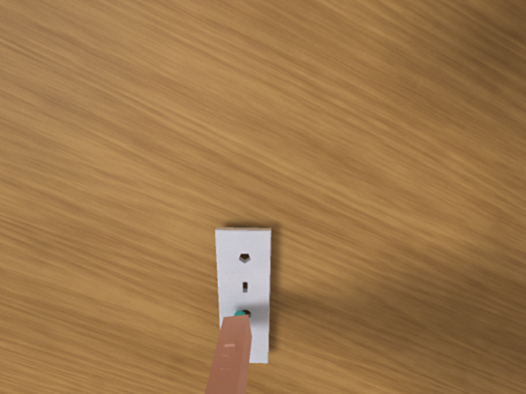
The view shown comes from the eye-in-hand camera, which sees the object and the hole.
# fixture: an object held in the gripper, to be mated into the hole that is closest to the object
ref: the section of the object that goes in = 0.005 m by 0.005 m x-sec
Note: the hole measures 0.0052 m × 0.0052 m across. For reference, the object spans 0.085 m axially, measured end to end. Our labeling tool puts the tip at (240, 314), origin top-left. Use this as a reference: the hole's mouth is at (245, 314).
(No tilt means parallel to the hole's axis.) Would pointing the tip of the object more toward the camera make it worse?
No

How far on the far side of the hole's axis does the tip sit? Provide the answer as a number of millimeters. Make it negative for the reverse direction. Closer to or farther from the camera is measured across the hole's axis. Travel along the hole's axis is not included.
+0.3

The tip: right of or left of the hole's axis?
left

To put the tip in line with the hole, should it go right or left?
right

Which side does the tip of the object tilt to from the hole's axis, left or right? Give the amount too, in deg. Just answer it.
right, 2°

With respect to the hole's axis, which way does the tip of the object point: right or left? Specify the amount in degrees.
right, 2°

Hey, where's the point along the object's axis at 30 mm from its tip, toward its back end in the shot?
(230, 367)

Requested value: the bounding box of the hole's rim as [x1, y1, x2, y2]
[239, 309, 251, 318]

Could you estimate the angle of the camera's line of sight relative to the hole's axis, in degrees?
42°

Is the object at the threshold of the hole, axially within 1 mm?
yes

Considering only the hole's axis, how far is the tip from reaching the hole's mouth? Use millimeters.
0.4 mm

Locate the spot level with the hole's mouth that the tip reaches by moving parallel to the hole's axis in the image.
(240, 314)
